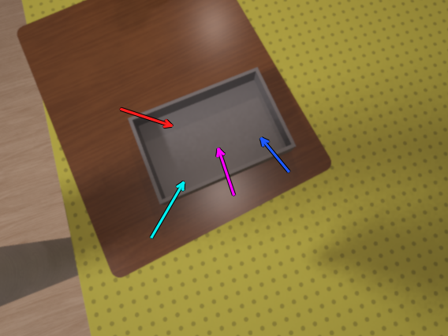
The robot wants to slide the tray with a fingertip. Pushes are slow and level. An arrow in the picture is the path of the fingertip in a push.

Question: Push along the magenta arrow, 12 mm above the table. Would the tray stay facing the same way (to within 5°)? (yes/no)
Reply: yes
